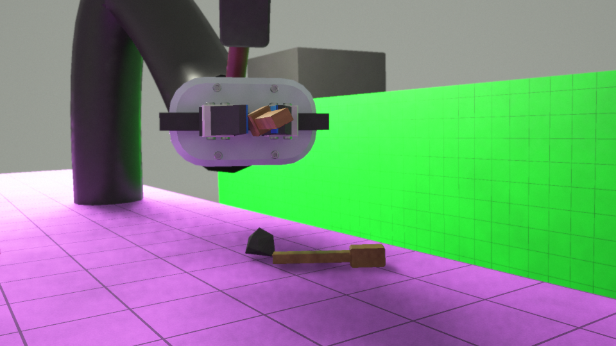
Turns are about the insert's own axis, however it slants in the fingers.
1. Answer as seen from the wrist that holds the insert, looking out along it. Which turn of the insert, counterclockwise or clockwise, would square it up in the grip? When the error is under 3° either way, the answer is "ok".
counterclockwise
